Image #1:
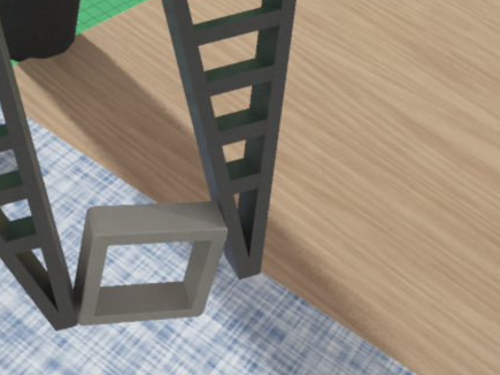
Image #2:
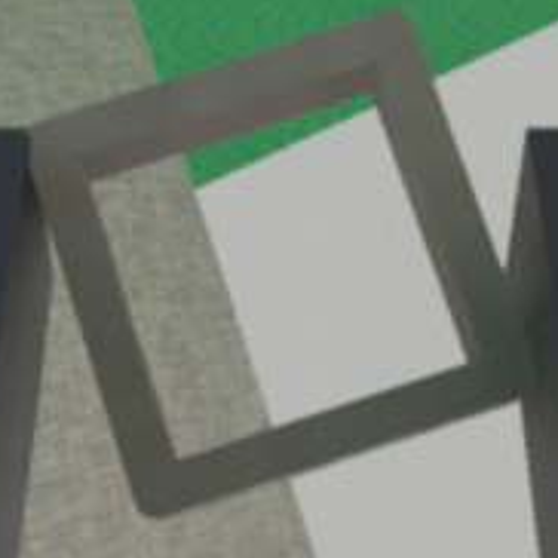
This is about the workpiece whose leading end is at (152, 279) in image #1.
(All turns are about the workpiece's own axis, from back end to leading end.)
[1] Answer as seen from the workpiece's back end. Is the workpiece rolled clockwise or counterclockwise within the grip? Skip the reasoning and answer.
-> Counterclockwise

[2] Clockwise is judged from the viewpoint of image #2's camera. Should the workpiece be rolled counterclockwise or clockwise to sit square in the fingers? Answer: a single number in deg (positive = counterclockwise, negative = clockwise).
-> -18.5

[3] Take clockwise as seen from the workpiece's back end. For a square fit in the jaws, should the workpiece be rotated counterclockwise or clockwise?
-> Clockwise

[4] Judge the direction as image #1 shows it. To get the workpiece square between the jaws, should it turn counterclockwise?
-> Yes
